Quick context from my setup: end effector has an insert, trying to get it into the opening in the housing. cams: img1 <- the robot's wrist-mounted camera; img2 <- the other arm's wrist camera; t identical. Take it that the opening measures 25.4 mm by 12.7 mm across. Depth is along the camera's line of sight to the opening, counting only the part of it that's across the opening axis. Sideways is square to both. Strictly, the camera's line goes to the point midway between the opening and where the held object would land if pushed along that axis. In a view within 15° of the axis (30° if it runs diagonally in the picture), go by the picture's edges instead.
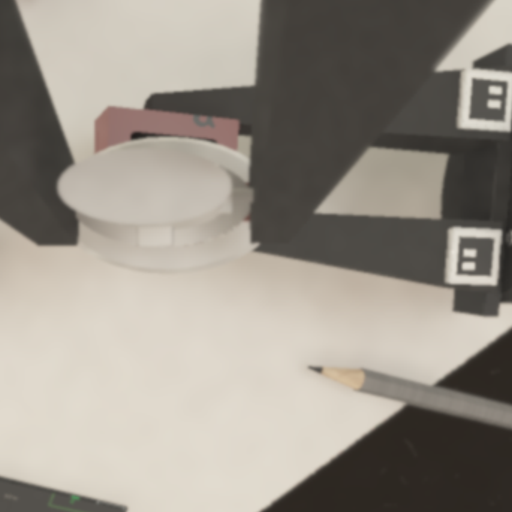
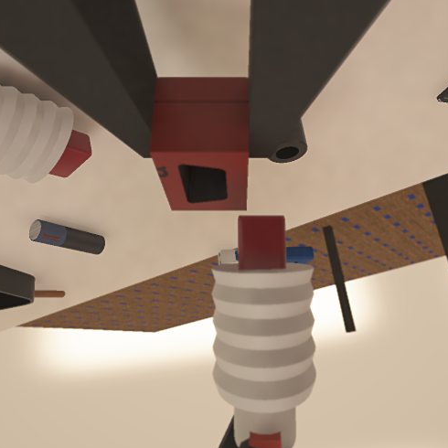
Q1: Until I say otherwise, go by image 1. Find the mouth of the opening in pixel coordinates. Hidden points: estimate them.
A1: (174, 158)

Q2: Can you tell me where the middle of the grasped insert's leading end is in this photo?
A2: (178, 215)

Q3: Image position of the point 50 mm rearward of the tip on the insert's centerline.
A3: (165, 204)

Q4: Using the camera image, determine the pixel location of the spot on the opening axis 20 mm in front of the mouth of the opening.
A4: (195, 149)

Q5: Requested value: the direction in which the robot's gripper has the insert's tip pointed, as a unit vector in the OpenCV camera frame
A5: [-0.01, -0.14, 0.99]

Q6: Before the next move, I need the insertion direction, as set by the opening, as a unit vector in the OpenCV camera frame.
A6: [-0.34, -0.13, 0.93]

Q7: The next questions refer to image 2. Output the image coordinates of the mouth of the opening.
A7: (204, 185)

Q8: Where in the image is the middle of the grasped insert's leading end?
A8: (261, 217)

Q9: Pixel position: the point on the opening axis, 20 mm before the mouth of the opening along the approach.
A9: (202, 252)

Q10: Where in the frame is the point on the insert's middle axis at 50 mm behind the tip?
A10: (264, 397)

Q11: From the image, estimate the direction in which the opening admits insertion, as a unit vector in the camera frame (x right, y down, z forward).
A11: [0.00, -0.93, 0.37]

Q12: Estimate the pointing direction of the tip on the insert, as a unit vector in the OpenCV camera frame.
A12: [-0.01, -1.00, 0.05]

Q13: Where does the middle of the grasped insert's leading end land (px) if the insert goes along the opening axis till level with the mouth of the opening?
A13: (261, 187)

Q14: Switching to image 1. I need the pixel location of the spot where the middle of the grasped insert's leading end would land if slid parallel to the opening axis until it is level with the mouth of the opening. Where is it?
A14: (169, 217)

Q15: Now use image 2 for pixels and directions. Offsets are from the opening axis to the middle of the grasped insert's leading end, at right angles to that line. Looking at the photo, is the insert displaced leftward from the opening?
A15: No

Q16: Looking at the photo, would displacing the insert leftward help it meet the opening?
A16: Yes

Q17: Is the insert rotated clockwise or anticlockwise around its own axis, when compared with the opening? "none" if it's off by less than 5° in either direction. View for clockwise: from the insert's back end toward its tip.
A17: none

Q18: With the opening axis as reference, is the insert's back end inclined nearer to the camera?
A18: No

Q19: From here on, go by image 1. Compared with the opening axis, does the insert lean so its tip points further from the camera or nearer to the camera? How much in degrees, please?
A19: Further, 18°

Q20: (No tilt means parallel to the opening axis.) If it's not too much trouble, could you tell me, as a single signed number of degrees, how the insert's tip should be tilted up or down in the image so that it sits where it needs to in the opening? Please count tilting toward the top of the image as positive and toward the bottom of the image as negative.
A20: +6°

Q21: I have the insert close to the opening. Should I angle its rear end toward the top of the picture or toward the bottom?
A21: Bottom

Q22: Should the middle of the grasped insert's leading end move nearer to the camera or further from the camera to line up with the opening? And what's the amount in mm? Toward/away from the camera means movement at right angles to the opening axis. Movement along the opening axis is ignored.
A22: Further, 6.4 mm
